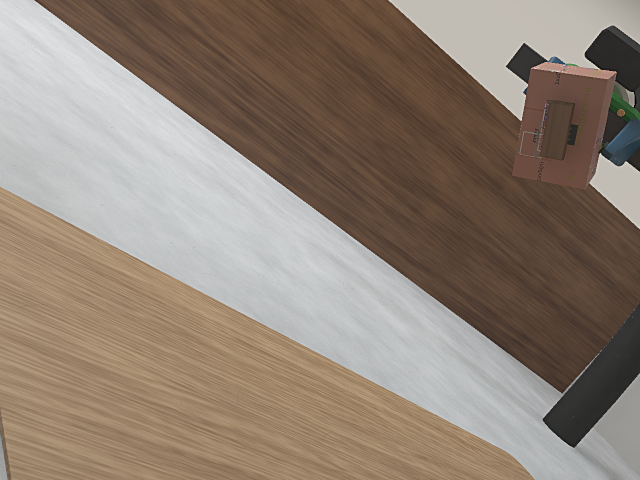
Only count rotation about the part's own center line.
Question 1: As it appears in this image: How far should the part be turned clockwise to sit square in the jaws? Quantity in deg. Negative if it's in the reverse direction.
29
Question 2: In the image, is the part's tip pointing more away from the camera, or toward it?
toward
